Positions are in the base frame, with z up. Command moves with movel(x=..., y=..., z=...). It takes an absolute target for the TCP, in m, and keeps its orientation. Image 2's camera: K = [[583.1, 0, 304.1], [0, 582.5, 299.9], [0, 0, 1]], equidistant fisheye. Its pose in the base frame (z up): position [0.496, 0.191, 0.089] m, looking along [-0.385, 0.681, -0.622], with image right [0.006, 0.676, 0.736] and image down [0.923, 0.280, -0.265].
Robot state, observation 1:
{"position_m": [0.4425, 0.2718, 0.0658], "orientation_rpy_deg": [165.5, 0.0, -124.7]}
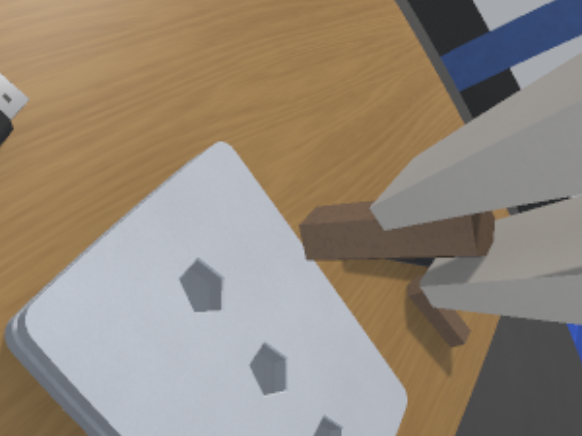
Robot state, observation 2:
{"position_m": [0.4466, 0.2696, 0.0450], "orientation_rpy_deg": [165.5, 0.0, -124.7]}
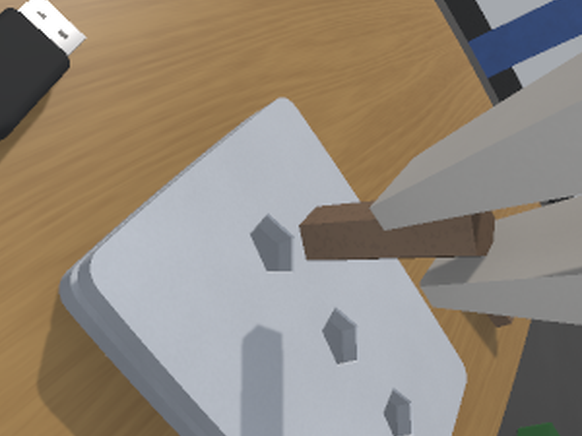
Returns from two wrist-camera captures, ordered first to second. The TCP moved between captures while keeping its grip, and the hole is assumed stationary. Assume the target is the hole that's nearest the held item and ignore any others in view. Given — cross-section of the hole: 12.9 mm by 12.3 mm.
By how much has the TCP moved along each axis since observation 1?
[0.0041, -0.0022, -0.0208]
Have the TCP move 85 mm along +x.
movel(x=0.5316, y=0.2696, z=0.0450)
